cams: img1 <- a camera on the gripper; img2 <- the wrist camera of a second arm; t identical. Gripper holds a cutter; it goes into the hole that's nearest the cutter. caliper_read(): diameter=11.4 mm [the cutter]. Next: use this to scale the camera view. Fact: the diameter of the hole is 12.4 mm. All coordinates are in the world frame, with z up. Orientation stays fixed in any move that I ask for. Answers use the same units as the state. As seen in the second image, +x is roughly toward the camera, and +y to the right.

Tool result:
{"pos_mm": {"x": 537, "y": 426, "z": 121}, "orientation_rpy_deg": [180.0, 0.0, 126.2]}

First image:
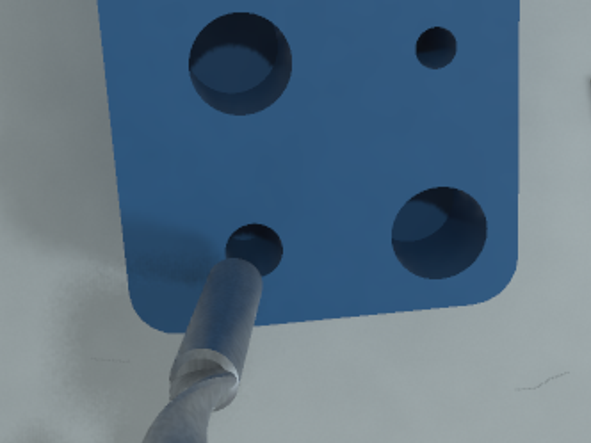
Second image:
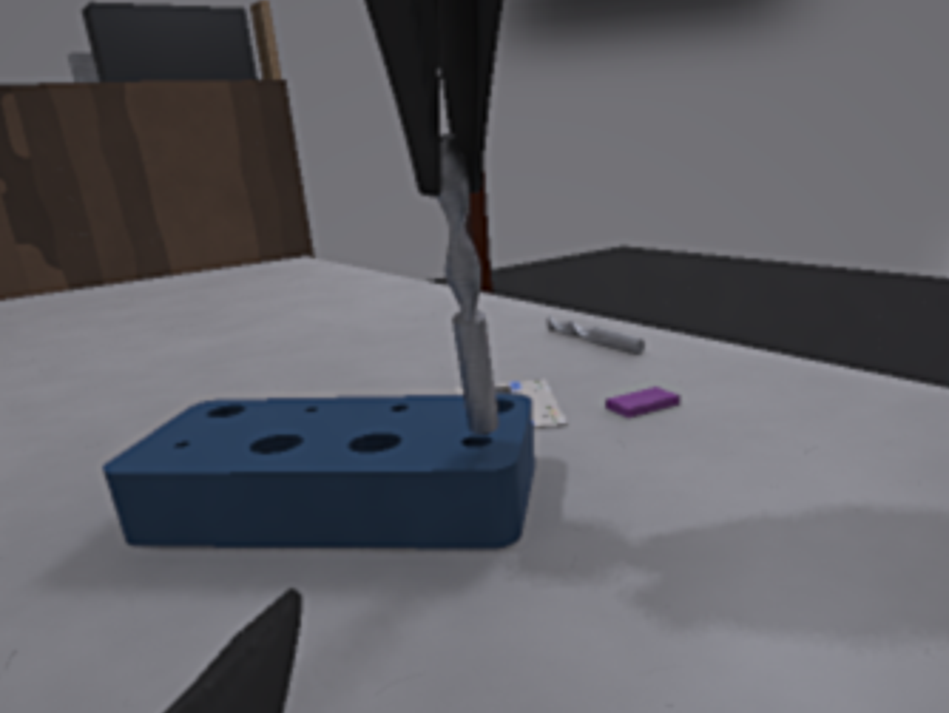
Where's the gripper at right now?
{"x": 537, "y": 426, "z": 121}

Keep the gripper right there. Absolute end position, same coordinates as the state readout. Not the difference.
{"x": 537, "y": 426, "z": 121}
